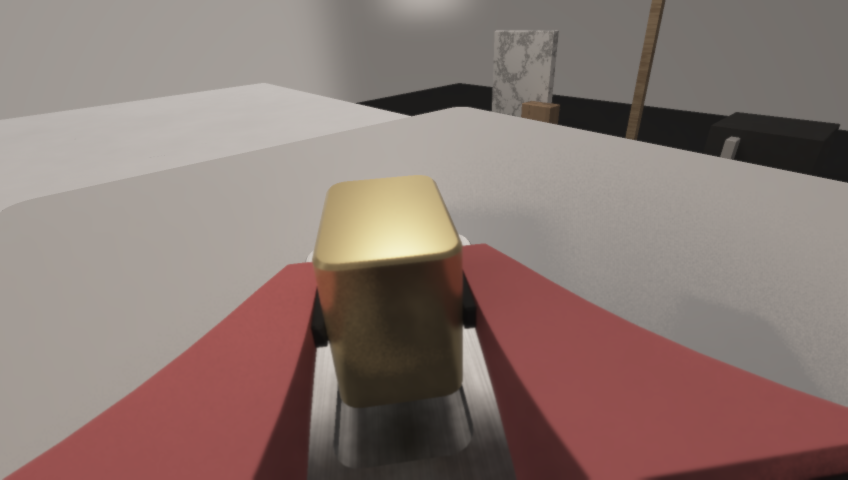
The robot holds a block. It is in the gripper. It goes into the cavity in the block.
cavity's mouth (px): (398, 376)
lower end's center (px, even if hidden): (397, 337)
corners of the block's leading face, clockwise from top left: (349, 297), (434, 287), (462, 393), (343, 410)
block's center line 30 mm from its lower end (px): (386, 231)
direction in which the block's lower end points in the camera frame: [0.05, 0.88, 0.47]
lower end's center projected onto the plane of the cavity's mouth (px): (399, 357)
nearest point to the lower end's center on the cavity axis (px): (396, 356)
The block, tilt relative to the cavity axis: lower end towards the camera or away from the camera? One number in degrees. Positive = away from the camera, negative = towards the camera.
0
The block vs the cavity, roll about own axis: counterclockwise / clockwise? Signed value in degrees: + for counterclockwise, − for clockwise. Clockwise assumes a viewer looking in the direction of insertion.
0
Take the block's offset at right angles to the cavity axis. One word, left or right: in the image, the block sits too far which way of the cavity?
right
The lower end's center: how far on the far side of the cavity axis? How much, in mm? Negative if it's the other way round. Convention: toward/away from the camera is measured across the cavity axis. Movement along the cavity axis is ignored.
6.3
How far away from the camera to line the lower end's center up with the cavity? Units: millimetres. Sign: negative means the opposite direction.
-6.3
